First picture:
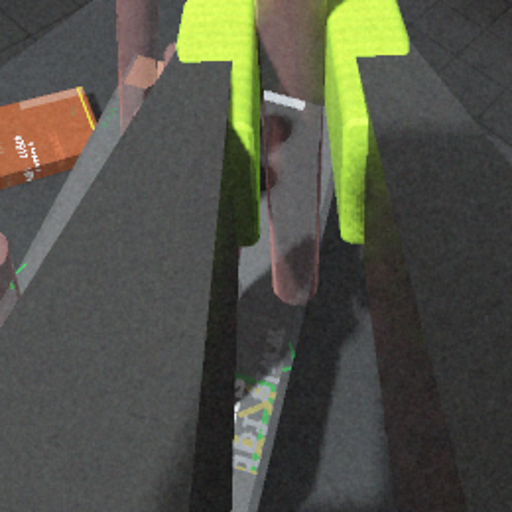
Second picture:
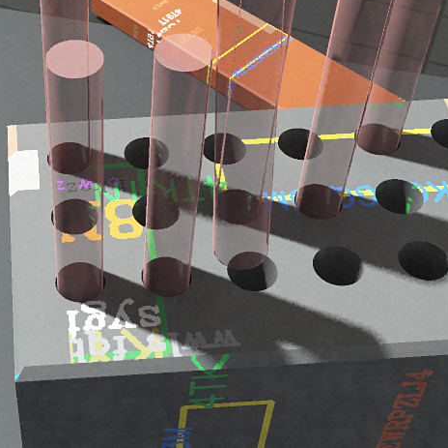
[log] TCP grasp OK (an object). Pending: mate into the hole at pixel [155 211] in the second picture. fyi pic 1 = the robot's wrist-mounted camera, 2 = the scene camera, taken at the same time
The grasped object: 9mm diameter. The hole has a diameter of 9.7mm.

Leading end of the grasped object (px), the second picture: (240,252)
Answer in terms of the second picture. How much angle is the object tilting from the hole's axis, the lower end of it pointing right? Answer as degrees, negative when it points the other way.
+4
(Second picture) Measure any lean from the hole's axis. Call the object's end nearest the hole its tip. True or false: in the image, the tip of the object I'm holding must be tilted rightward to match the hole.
False
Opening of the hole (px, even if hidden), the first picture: (127,333)
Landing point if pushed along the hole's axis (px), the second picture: (225,341)
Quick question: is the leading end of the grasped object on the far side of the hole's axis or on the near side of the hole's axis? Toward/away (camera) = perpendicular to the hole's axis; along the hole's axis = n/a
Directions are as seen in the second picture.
Near side
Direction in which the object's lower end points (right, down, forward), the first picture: [0.03, 0.66, 0.75]
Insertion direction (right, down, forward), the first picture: [-0.13, 0.66, 0.74]
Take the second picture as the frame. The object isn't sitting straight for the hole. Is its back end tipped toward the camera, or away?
Away
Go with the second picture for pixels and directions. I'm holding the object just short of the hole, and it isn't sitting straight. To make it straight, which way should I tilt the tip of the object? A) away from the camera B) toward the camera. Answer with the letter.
A
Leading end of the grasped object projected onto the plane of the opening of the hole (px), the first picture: (278,338)
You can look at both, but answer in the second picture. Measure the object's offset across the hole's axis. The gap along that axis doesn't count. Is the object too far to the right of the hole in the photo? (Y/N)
Y
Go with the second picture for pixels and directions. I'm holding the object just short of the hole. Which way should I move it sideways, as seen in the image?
Left.
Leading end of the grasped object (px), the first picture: (295,285)
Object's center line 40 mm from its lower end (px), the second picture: (249,40)
